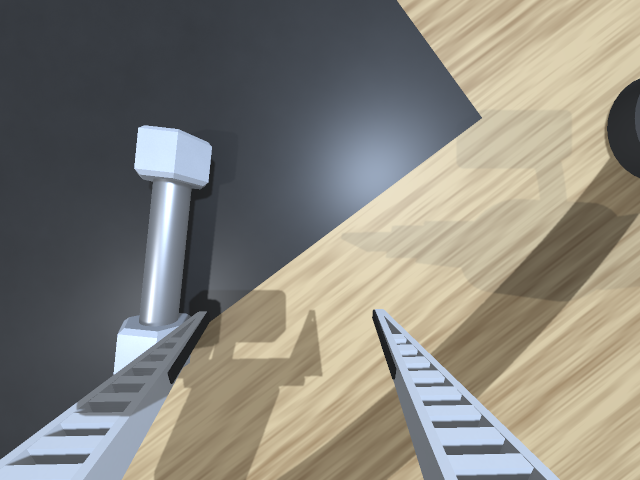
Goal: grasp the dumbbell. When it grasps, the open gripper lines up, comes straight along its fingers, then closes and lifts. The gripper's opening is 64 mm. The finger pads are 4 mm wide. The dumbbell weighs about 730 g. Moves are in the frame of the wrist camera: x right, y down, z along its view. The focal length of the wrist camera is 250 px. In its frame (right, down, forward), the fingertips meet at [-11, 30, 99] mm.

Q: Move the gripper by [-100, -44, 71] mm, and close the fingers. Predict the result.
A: It slips out of the fingers as they lift.
